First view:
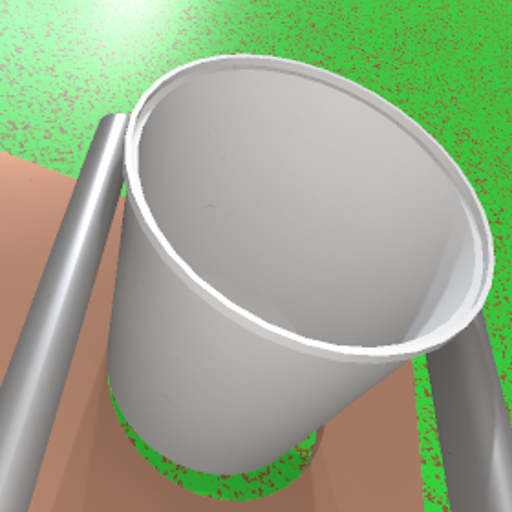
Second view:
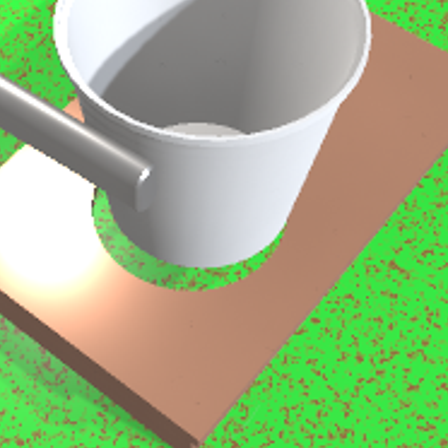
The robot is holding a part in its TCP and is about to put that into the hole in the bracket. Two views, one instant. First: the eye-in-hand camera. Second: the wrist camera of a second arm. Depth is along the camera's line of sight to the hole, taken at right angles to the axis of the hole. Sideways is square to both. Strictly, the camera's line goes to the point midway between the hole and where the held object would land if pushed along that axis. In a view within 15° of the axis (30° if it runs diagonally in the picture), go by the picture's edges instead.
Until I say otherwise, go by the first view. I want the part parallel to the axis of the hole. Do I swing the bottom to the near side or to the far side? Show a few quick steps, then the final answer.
If it were straight, the part would be seen about 37° from end-on
It's seen about 35° from end-on
Its top leans 37 - 35 = 2° to the near side, so its bottom points to the far side
So: near side

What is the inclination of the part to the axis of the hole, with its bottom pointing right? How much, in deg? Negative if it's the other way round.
+2
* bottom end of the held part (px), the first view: (214, 362)
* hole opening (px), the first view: (221, 378)
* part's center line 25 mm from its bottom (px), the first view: (251, 296)
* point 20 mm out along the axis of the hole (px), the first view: (255, 327)
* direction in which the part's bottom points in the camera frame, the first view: [-0.33, 0.75, 0.57]
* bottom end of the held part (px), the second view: (199, 191)
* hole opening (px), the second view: (189, 204)
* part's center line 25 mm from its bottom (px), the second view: (203, 128)
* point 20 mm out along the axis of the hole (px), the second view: (190, 159)
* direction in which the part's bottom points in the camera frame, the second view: [0.02, 0.58, 0.82]
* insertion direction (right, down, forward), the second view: [0.04, 0.53, 0.85]
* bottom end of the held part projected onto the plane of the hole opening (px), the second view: (198, 198)
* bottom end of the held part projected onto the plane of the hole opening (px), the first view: (209, 370)
